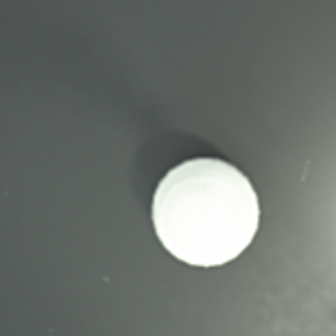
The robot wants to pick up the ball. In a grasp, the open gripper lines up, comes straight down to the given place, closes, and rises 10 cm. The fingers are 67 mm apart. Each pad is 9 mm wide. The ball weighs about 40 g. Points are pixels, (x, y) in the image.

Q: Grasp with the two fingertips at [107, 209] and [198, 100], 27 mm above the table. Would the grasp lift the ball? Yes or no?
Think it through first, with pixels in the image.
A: Way in: clear.
Between the pads: nothing. They close 6 mm to the side of it.
Answer: No
